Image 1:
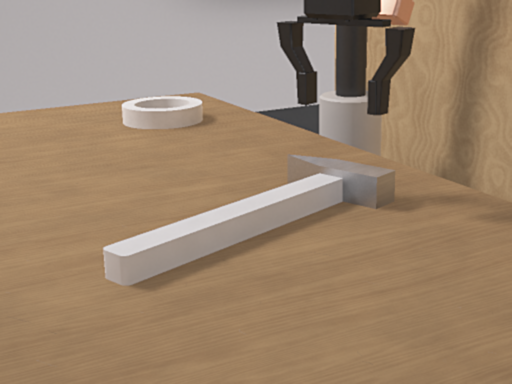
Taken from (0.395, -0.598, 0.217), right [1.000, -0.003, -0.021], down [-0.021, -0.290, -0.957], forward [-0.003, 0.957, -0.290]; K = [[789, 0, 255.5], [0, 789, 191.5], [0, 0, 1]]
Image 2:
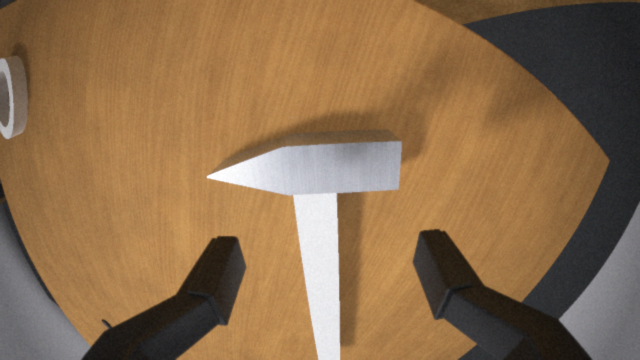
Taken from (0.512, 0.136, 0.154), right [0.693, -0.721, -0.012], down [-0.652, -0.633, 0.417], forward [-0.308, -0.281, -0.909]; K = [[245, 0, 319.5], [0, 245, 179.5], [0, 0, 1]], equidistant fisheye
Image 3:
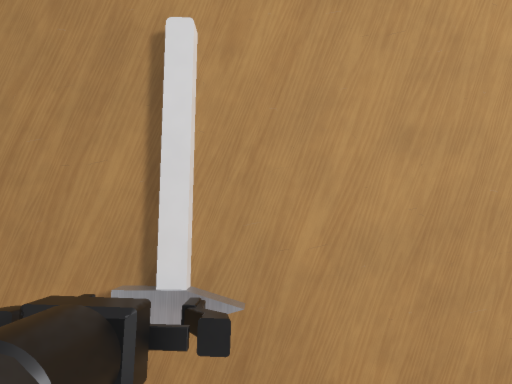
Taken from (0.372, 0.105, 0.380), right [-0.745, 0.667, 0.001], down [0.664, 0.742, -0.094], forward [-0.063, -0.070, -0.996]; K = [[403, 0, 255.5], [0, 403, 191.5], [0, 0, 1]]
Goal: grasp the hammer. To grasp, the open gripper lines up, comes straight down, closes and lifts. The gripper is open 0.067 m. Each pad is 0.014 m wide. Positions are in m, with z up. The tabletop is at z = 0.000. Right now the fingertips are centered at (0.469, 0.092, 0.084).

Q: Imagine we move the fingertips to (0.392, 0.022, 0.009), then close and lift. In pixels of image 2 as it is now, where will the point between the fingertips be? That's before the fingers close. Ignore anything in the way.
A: (320, 283)

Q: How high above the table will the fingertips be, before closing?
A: 0.009 m

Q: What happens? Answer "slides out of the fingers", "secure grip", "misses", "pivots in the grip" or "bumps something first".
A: pivots in the grip
